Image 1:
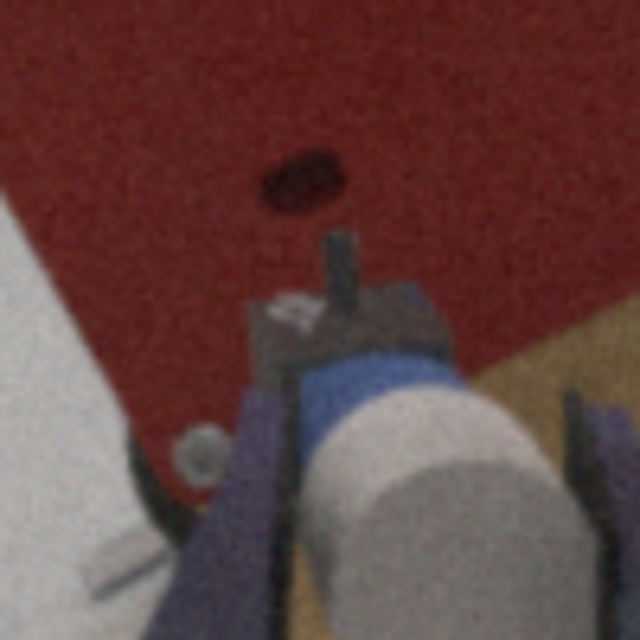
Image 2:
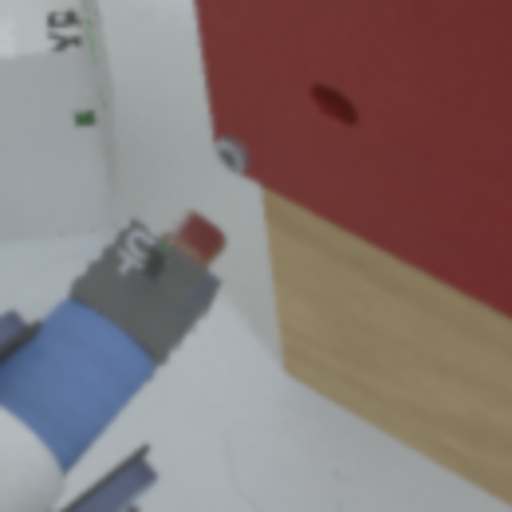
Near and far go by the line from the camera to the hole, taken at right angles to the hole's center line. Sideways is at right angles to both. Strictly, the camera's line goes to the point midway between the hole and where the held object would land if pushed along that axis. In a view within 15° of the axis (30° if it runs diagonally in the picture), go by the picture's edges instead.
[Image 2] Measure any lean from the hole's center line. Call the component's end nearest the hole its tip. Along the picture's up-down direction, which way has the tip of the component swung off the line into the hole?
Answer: Upward
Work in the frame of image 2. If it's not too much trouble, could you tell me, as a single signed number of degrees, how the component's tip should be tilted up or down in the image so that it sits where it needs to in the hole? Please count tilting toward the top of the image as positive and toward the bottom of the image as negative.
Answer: -7°
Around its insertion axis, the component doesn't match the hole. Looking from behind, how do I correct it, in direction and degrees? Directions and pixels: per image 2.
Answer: Counter-clockwise by 22°
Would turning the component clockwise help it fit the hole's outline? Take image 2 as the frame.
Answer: No.
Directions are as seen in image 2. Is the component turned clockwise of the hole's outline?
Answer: Yes.
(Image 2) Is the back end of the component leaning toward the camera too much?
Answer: Yes
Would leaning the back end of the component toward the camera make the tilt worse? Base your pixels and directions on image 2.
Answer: Yes
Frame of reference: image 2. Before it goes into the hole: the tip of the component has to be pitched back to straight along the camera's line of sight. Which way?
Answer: Toward the lens
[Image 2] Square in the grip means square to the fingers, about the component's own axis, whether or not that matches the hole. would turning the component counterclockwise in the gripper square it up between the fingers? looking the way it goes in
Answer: no
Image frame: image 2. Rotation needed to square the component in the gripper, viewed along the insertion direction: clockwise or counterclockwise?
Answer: Clockwise
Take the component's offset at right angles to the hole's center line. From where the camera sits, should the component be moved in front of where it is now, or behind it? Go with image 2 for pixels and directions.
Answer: in front
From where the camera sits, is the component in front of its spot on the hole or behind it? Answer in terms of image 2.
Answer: behind
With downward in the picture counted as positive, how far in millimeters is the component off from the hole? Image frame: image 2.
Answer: +2 mm
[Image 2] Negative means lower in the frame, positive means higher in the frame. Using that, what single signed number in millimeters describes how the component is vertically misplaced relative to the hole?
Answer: -2 mm
